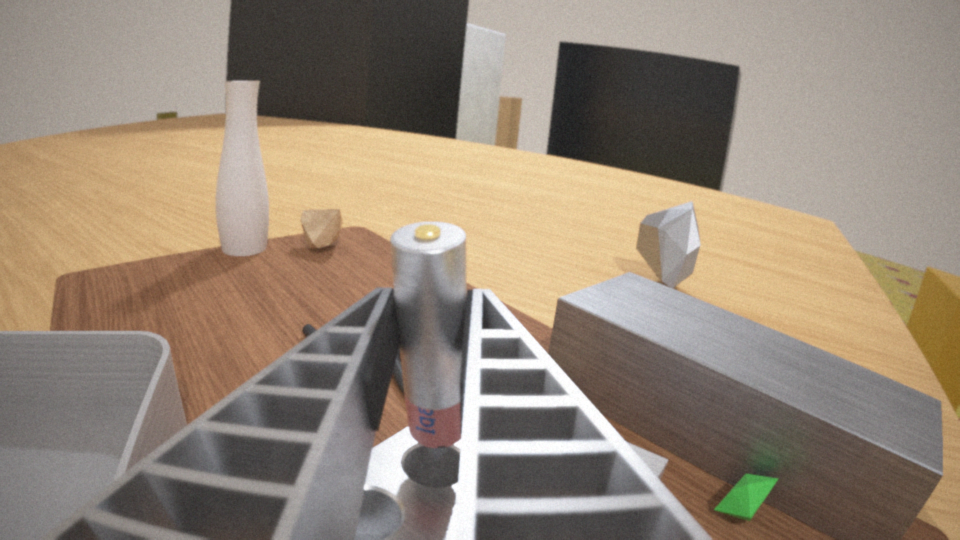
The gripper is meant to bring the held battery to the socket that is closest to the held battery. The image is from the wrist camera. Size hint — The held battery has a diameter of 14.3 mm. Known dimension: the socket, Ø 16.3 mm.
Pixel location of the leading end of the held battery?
(438, 427)
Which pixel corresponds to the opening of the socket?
(435, 462)
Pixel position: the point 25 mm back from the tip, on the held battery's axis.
(433, 343)
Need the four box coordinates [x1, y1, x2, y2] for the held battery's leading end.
[408, 407, 468, 449]
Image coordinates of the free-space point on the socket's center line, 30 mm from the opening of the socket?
(442, 362)
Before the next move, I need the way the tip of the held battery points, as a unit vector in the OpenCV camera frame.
[-0.01, 0.89, 0.46]
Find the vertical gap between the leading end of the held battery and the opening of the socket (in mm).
10.9 mm
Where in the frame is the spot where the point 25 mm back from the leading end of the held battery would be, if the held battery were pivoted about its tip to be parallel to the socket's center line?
(444, 337)
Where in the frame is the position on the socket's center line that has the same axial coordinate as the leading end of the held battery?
(438, 429)
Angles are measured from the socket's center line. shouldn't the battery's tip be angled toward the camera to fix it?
yes
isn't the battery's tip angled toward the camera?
no
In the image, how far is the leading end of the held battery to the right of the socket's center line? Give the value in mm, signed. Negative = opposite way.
0.0
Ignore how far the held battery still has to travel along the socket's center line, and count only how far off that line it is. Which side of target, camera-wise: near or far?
Far.
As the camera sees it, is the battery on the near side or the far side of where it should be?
the far side
